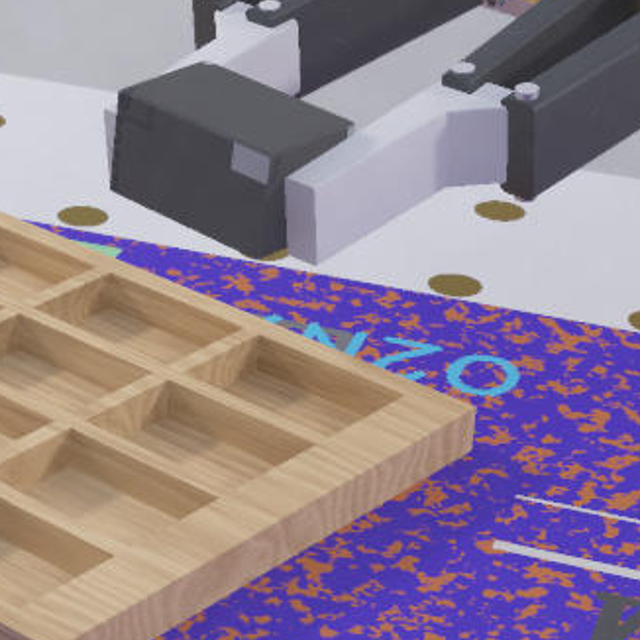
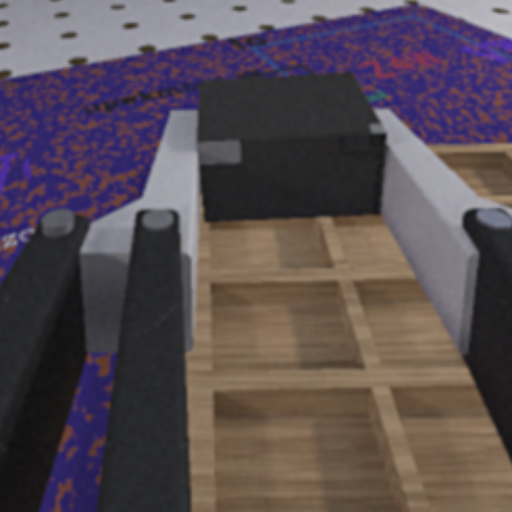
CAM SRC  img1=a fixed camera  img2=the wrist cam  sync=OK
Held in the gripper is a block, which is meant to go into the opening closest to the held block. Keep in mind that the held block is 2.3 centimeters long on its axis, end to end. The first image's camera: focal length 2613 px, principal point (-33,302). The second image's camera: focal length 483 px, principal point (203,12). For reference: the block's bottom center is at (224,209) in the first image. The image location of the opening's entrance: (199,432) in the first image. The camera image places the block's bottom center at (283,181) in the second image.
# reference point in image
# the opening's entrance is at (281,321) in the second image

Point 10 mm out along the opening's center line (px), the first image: (202,389)
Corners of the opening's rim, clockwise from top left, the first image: (84,420), (168,379), (316,444), (233,490)
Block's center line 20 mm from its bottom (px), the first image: (235,116)
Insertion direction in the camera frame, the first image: [-0.01, 0.90, 0.44]
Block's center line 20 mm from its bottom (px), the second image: (282,111)
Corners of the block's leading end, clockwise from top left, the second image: (207,153), (347,147), (376,215), (206,222)
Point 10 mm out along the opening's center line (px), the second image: (282,296)
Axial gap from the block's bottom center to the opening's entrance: 50.4 mm
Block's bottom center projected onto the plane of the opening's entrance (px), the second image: (276,327)
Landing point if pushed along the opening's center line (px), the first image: (210,432)
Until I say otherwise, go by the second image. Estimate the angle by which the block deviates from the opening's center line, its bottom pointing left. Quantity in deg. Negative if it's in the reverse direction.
-2.9
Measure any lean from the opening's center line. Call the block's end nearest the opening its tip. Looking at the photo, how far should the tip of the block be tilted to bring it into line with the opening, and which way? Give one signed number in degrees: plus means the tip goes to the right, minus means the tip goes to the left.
-2.9°
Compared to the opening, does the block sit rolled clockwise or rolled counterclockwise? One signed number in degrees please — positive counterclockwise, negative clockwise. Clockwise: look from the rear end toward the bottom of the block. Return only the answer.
-1.3
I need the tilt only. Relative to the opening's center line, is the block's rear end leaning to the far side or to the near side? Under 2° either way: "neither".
neither
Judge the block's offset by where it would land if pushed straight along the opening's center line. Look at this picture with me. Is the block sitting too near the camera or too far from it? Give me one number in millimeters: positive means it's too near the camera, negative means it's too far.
+2.0 mm
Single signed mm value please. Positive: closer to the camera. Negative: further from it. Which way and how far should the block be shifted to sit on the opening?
-2.0
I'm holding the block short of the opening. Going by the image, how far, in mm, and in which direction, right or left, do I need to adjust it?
1.2 mm, right
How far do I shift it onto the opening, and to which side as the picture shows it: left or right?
1.2 mm to the right
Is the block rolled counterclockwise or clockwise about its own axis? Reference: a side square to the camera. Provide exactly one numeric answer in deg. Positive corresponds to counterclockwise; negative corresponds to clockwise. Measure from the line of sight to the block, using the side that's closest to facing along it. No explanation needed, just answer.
7.3
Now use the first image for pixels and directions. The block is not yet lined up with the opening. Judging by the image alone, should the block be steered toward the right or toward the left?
Toward the left
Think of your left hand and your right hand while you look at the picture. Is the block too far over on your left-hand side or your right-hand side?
It's too far over on the right-hand side.
